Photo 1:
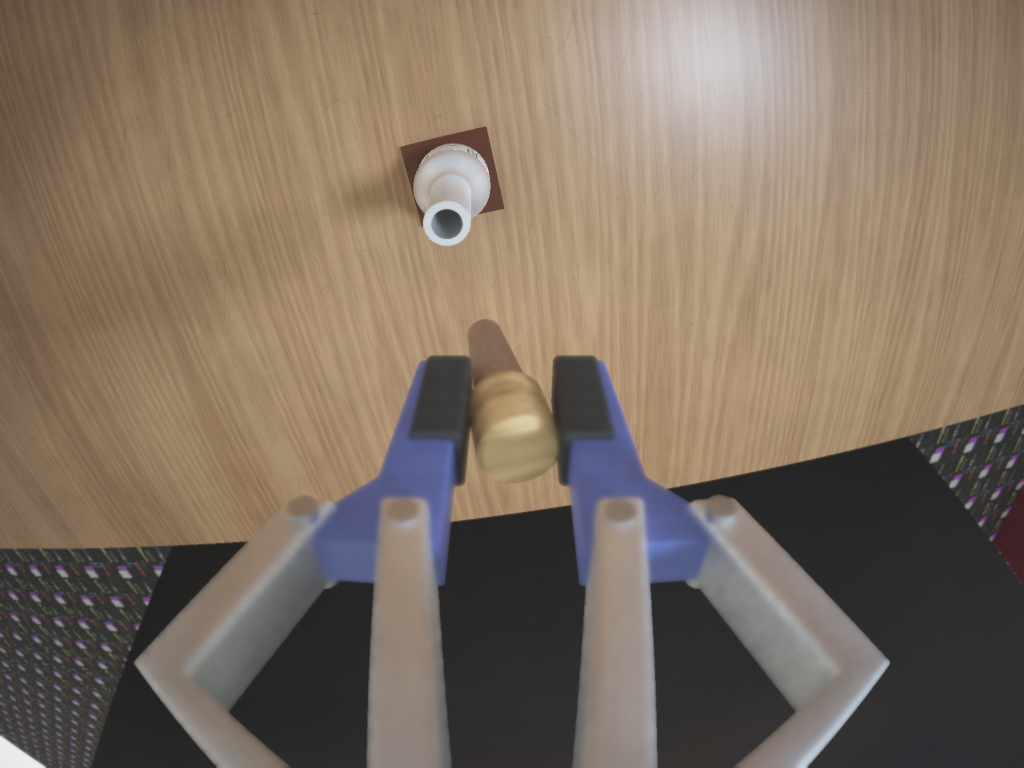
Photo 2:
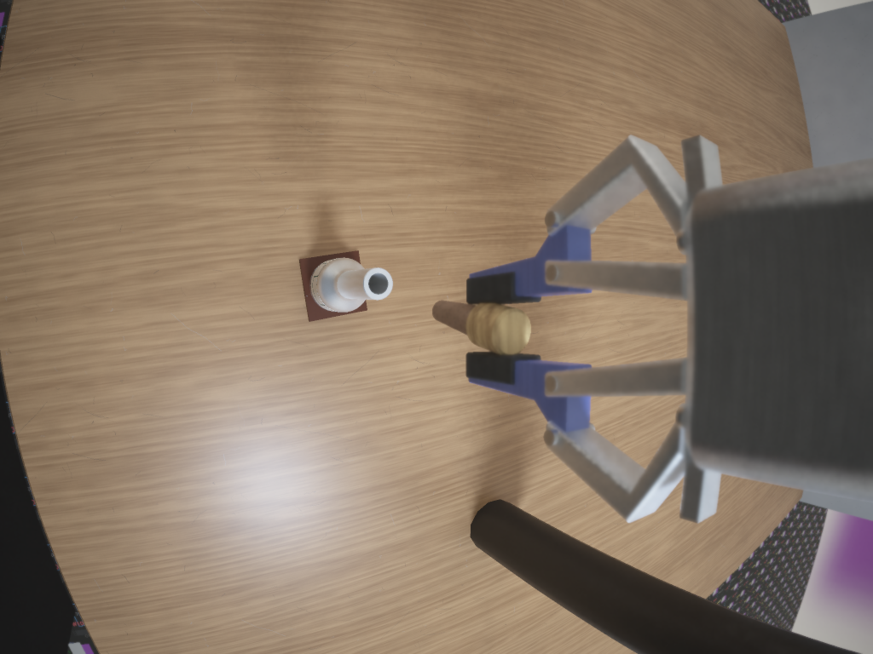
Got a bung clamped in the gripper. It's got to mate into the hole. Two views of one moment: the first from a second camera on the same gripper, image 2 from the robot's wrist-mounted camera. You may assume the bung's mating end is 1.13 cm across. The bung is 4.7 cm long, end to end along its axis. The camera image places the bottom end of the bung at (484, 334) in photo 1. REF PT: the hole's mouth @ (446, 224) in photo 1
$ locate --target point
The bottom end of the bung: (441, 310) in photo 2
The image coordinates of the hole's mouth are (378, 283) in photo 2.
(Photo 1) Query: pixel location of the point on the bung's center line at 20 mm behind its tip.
(497, 376)
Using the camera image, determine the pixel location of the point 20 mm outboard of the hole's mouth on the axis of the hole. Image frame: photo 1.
(444, 241)
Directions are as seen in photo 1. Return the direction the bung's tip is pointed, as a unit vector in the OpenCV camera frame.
[-0.18, -0.54, 0.83]
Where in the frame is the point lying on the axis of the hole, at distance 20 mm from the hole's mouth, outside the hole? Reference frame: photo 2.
(393, 283)
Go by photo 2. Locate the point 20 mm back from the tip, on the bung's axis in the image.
(468, 319)
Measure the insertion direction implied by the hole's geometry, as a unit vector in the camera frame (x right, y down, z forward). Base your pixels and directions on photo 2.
[-0.49, -0.07, 0.87]
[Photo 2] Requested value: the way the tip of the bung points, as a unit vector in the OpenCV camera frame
[-0.48, -0.18, 0.86]
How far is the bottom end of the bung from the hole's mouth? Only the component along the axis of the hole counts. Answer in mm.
79 mm
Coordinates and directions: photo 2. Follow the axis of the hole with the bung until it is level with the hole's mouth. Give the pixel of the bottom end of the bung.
(369, 305)
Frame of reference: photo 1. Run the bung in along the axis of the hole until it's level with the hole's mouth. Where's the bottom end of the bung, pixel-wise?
(479, 235)
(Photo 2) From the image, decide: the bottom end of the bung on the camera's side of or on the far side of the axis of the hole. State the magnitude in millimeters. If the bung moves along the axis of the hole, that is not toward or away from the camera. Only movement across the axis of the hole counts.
5 mm to the camera's side
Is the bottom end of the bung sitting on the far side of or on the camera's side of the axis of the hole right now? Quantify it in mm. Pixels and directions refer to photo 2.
5 mm to the camera's side
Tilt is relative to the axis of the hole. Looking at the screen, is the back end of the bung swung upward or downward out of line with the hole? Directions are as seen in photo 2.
downward
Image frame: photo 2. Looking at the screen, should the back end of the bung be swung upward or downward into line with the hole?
upward
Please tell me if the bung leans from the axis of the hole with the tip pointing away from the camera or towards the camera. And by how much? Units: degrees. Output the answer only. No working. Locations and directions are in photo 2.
0°
